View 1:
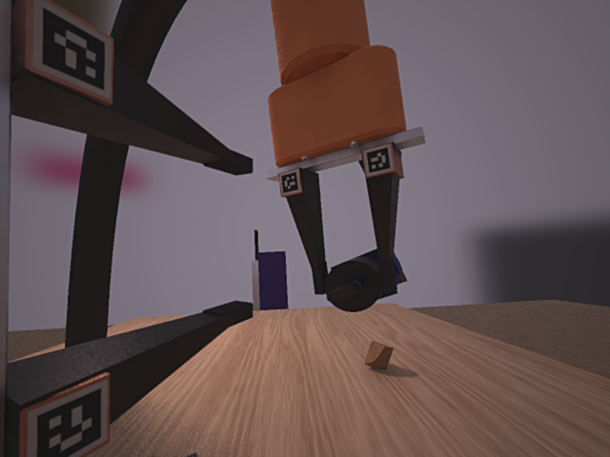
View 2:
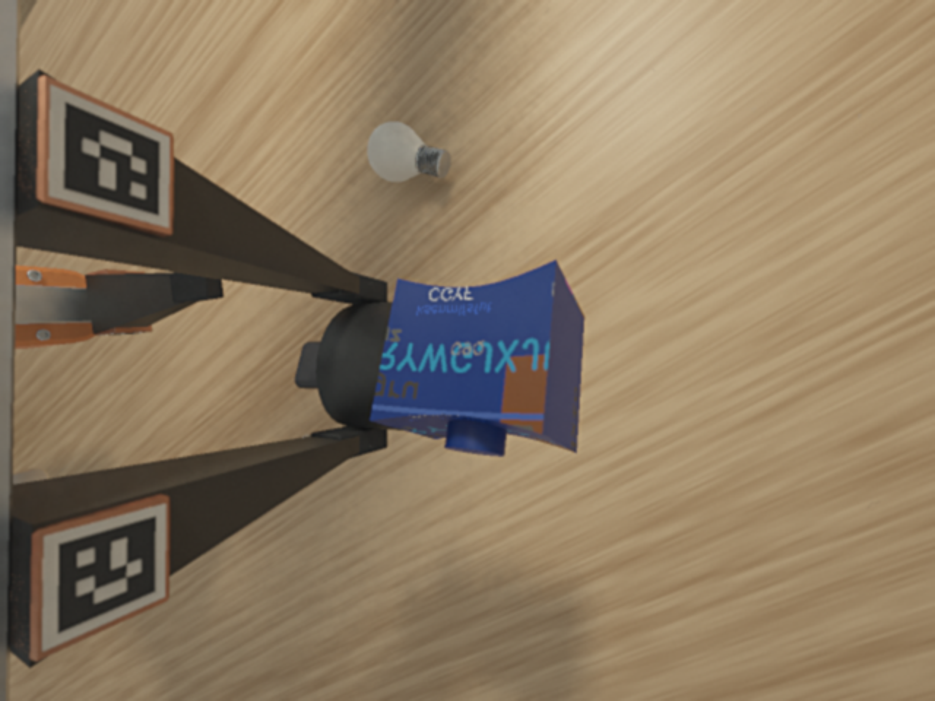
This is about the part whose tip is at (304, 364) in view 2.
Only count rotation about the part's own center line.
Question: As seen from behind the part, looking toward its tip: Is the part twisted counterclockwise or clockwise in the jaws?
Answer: Clockwise

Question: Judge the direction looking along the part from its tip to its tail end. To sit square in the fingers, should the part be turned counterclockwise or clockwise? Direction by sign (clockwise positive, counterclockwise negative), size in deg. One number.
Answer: 17

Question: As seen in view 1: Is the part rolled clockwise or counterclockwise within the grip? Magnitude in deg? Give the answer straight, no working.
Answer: 17 deg counterclockwise

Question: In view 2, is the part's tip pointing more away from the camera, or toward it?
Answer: Away
